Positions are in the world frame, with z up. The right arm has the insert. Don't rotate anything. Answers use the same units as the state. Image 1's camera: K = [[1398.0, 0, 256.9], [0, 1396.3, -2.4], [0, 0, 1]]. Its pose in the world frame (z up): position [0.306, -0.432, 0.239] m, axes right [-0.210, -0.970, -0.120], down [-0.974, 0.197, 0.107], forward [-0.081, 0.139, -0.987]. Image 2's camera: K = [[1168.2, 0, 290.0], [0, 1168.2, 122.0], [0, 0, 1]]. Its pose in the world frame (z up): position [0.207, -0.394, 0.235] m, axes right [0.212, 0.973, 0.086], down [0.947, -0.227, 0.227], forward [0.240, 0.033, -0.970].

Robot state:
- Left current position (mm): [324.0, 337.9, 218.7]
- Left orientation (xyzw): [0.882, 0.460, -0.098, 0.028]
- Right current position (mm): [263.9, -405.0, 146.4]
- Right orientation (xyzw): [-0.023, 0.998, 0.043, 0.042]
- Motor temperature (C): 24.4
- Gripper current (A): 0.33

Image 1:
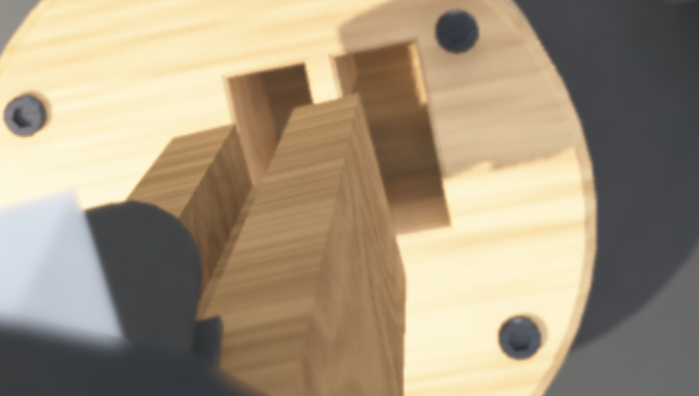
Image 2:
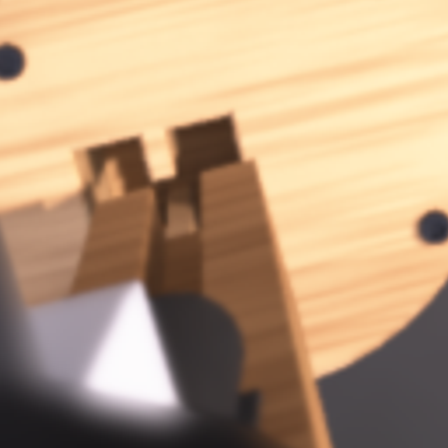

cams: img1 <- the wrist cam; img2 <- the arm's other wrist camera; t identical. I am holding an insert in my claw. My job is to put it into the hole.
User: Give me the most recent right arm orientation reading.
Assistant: [-0.023, 0.998, 0.043, 0.042]
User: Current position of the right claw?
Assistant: [263.9, -405.0, 146.4]
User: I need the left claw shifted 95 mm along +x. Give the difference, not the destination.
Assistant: [95.0, 0.0, 0.0]
